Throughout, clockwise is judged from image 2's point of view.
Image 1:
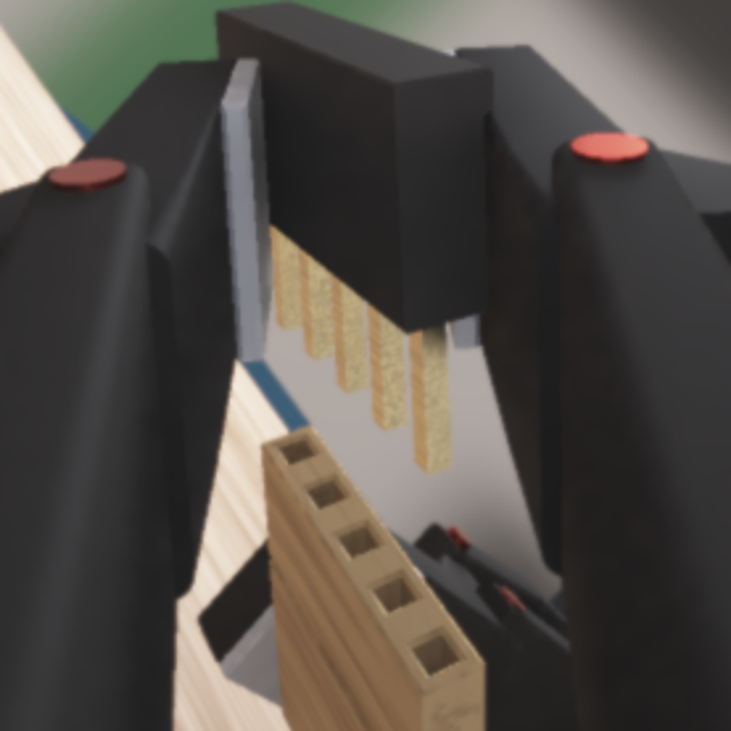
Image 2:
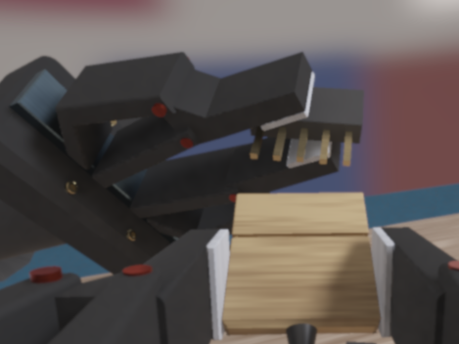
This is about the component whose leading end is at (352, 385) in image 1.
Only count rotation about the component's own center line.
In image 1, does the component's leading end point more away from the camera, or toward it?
Away
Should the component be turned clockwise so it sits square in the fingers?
No
